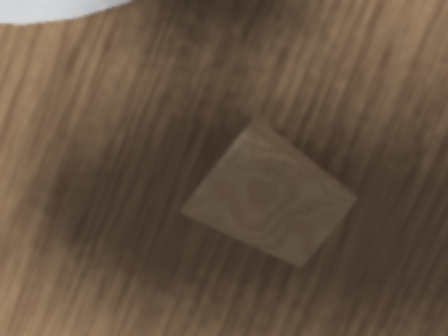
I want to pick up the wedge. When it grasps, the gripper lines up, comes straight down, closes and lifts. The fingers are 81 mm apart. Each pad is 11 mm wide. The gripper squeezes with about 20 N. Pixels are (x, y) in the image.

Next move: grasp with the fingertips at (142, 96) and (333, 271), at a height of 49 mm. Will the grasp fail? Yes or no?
Yes
